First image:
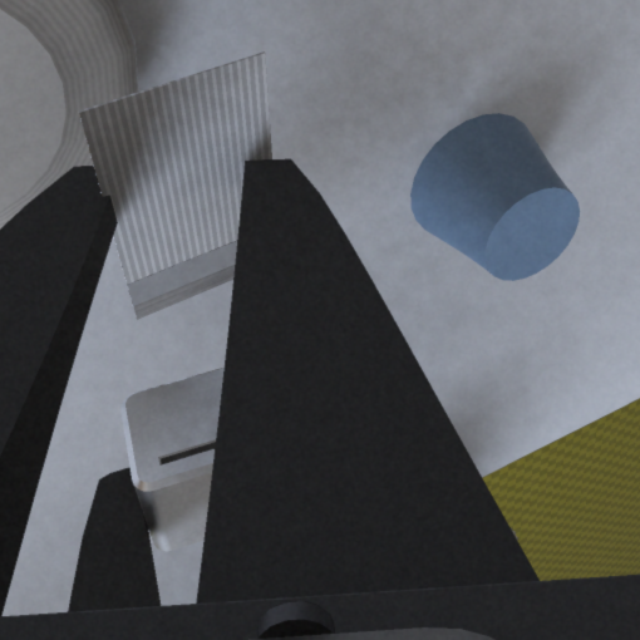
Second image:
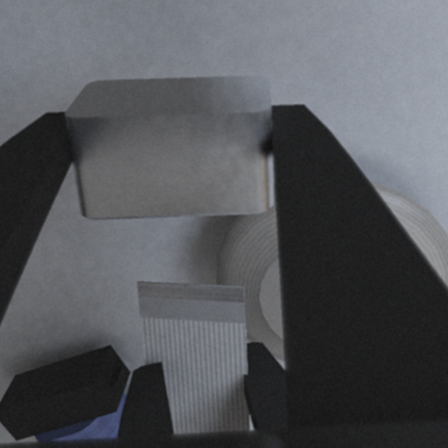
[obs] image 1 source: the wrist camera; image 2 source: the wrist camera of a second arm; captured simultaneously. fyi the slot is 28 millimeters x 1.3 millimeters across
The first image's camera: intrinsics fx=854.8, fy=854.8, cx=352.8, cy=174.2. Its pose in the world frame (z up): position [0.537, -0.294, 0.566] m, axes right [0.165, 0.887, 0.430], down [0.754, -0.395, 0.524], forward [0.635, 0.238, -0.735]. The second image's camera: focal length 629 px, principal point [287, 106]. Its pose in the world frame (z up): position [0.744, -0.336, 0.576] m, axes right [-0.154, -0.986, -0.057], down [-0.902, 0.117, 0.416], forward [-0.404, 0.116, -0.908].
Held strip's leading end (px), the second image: [190, 284]
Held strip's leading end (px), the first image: [209, 287]

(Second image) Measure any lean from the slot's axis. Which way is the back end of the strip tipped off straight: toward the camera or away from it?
The back end is tipped toward the camera.
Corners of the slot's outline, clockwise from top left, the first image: [159, 457], [303, 413], [305, 419], [161, 463]
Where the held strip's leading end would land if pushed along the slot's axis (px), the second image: [181, 181]

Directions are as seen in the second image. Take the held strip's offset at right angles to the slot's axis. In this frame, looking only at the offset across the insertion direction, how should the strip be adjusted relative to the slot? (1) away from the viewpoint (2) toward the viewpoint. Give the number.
2

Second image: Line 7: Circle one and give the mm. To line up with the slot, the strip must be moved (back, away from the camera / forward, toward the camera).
Forward, toward the camera, 12.1 mm
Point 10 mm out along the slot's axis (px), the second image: [185, 247]
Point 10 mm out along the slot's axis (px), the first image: [228, 406]
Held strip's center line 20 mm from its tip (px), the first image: [197, 213]
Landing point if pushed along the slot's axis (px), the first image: [227, 386]

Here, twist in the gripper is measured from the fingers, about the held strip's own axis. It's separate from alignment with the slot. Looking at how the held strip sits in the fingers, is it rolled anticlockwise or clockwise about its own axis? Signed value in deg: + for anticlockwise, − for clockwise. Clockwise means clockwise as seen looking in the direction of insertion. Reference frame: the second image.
26

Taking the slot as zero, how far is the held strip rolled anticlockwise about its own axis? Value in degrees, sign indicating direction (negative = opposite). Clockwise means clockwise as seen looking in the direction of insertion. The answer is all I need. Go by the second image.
10
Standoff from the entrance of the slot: 28.9 mm

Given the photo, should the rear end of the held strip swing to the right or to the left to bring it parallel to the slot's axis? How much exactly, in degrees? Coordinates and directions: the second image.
Right, 1°
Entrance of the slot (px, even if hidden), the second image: [182, 207]
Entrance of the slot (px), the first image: [234, 438]

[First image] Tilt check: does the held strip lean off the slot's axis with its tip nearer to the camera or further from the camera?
Further

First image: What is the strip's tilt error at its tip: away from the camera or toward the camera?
The tip is off by 6° away from the camera.
